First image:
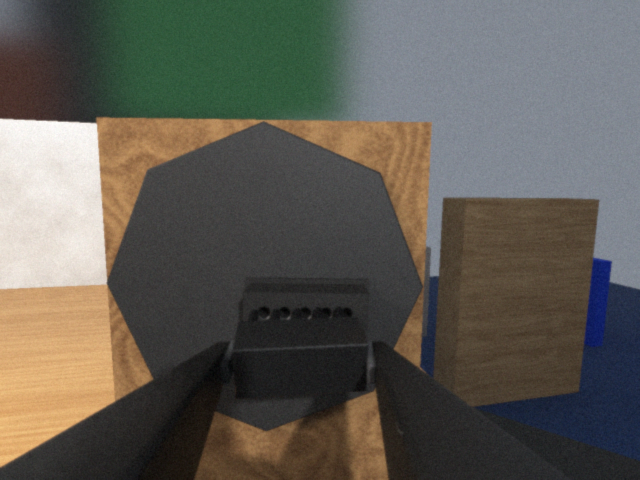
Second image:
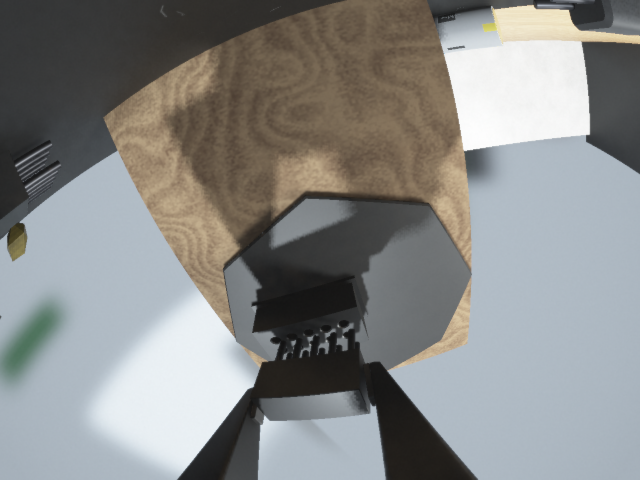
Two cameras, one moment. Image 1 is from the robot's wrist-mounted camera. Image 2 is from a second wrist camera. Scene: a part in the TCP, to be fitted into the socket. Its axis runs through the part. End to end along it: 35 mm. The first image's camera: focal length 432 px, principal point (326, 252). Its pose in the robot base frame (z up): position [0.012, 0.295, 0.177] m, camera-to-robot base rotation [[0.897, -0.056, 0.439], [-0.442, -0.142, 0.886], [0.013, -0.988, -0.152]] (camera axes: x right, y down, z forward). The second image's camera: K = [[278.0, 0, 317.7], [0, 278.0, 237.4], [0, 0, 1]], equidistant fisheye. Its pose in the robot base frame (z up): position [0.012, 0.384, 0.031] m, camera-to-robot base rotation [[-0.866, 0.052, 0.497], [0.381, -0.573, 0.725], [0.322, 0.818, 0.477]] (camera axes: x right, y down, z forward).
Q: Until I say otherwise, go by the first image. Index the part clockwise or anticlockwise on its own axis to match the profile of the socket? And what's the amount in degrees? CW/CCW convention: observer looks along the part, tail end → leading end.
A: Clockwise, 1°
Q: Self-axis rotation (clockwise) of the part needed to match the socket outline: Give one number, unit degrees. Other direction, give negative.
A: 1
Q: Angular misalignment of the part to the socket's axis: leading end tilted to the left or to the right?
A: Left
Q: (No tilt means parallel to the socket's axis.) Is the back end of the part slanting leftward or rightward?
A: It slants rightward.
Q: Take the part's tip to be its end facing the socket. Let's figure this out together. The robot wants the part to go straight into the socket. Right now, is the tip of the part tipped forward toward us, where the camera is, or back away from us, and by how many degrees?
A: Forward toward us, 7 degrees.
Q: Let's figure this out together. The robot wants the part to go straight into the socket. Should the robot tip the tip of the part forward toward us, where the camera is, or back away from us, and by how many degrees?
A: Back away from us, 7 degrees.
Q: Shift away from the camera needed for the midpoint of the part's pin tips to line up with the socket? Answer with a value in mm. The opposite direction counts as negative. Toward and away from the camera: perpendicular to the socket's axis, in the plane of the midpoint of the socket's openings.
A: 1
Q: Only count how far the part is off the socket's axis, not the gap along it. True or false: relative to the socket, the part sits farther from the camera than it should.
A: False
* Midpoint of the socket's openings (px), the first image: (305, 323)
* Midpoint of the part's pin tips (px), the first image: (297, 321)
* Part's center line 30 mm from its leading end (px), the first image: (301, 363)
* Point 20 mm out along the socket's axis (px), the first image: (302, 341)
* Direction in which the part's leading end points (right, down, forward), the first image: [-0.11, -0.30, 0.95]
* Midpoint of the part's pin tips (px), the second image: (319, 343)
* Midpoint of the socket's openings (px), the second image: (311, 338)
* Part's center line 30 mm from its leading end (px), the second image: (310, 398)
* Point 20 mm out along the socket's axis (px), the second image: (312, 375)
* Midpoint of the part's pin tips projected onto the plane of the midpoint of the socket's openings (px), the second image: (319, 339)
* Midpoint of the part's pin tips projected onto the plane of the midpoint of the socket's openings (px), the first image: (297, 319)
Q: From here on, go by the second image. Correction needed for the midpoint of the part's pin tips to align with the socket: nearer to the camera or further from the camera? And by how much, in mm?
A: Nearer, 1 mm
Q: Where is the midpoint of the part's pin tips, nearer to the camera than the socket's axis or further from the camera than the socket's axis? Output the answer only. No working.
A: Further
